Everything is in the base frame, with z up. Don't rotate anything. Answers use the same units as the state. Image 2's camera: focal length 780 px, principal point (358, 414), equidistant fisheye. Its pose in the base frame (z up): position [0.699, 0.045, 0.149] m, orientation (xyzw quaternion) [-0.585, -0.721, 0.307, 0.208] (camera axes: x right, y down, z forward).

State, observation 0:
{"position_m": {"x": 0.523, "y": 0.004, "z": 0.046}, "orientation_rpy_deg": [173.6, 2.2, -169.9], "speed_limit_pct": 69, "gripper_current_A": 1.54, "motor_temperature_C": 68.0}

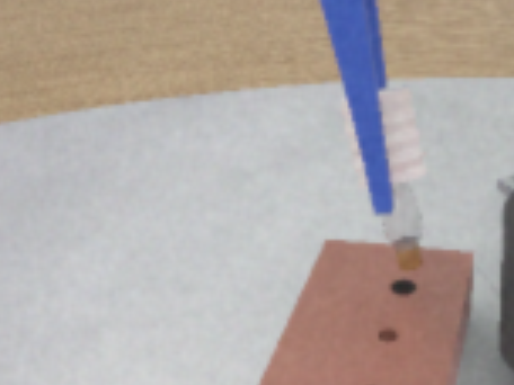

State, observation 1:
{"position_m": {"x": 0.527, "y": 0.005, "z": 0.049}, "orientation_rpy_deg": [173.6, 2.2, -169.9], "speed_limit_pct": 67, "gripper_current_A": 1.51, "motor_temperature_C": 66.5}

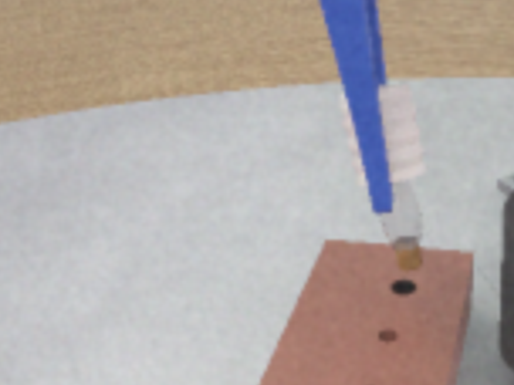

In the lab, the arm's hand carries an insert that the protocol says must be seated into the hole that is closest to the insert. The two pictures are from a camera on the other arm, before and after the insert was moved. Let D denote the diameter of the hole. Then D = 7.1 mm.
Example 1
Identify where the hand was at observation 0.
{"x": 0.523, "y": 0.004, "z": 0.046}
